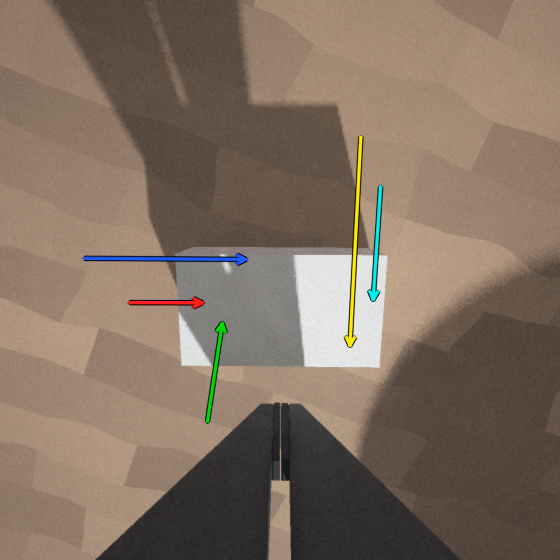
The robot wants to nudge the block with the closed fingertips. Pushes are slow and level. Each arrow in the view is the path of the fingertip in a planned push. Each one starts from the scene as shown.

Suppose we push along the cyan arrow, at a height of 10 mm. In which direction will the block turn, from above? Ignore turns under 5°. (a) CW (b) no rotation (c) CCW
a

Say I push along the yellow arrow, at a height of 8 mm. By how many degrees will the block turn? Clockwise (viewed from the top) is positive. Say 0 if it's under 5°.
50

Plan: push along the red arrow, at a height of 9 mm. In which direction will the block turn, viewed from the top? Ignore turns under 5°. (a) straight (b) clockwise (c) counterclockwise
a
